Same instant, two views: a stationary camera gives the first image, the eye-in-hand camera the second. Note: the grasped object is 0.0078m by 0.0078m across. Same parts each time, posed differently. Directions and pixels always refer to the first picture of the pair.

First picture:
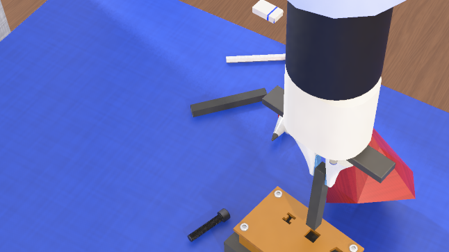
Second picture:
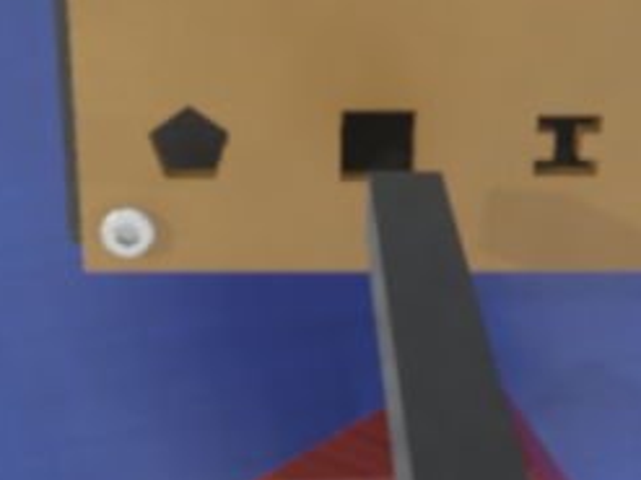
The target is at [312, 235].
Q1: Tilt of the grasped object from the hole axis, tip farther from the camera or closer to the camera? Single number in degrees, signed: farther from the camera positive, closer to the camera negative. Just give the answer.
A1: -2
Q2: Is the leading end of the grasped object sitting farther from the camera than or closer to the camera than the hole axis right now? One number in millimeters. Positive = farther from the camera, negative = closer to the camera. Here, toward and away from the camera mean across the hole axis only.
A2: 3.5
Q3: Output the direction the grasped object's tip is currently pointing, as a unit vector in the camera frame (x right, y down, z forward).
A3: [-0.10, 0.67, 0.74]

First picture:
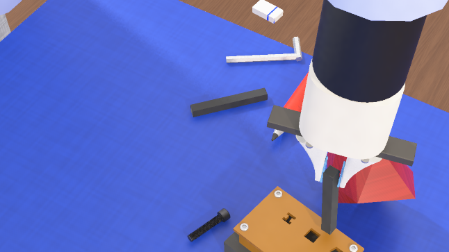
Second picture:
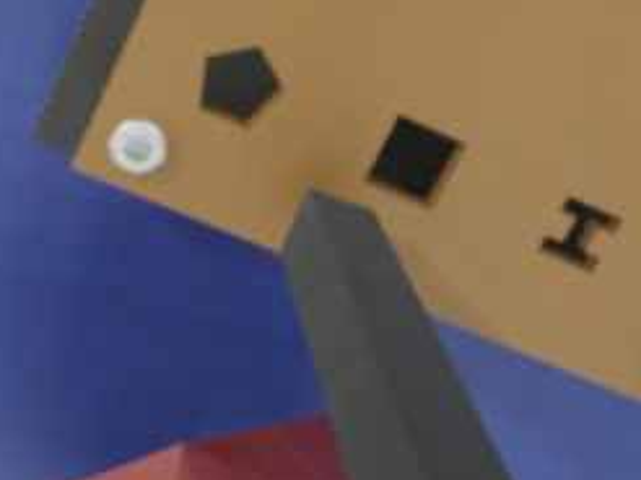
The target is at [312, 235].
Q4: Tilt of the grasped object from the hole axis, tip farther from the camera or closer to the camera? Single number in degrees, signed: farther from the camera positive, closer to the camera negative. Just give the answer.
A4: -2
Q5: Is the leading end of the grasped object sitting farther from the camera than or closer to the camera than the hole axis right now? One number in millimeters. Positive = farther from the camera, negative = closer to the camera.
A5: 4.1
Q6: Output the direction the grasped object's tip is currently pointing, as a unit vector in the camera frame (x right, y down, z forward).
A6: [-0.01, 0.68, 0.73]

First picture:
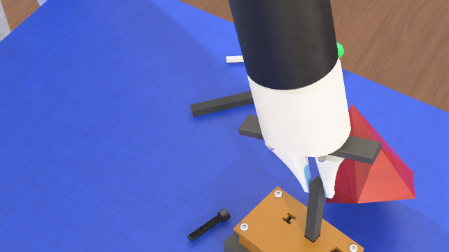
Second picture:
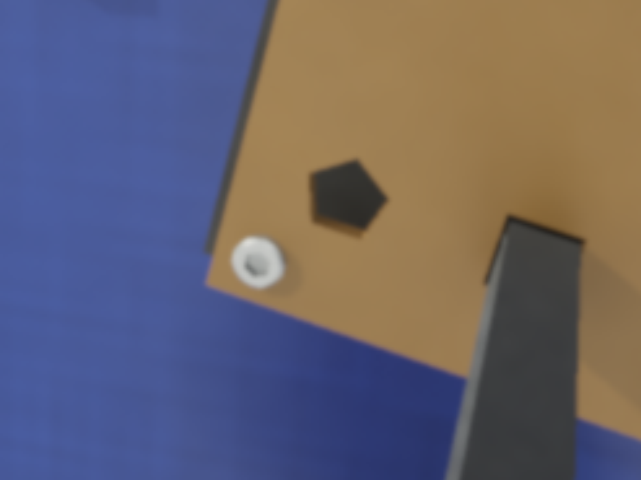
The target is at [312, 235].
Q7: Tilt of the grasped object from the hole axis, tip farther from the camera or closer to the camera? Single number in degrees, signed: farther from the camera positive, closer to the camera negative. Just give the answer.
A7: 0
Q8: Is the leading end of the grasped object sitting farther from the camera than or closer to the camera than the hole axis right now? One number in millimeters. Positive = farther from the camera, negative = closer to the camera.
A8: 0.1
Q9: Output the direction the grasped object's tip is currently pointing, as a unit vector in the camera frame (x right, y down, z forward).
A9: [-0.06, 0.65, 0.76]

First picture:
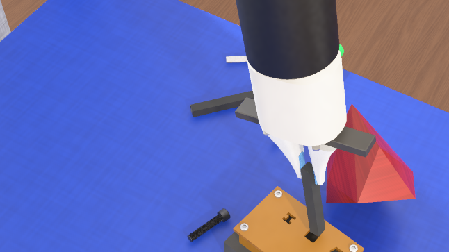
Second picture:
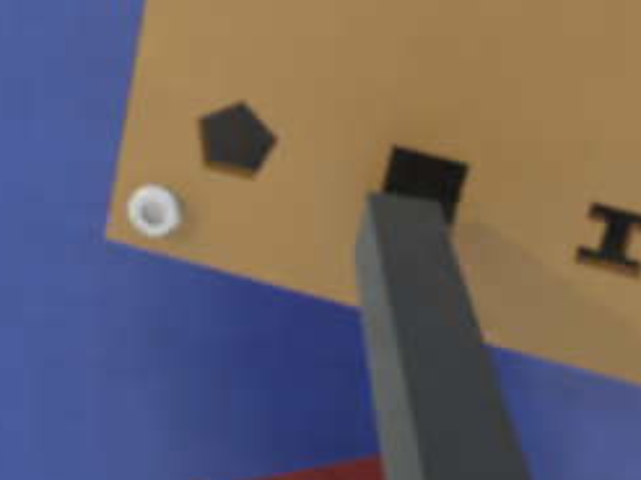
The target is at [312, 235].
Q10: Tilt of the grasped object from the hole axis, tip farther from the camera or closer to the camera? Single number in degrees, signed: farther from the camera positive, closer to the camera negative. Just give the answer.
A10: -6
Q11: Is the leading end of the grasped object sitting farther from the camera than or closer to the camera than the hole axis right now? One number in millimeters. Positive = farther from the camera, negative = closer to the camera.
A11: 1.9
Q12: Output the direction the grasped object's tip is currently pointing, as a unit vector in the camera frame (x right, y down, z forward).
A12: [0.09, 0.74, 0.67]

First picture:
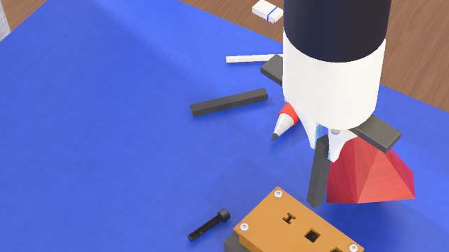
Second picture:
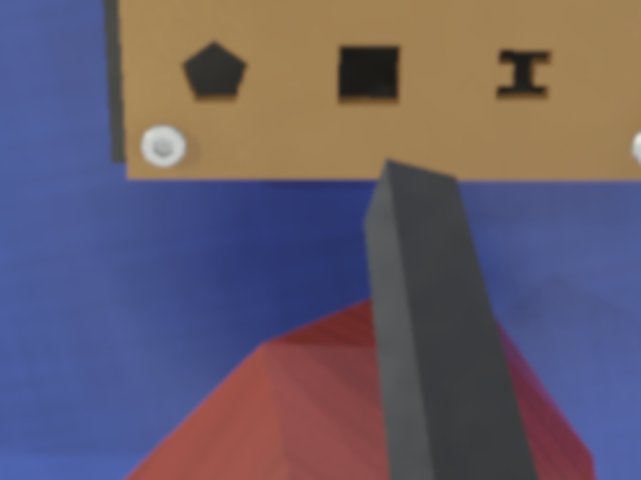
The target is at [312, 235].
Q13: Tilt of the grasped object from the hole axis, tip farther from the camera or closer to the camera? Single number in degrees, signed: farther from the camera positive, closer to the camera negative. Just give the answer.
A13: -2
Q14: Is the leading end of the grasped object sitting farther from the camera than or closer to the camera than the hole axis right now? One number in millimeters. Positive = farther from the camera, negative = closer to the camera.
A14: 1.4
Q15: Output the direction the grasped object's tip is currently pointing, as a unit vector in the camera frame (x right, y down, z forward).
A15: [-0.10, 0.67, 0.73]
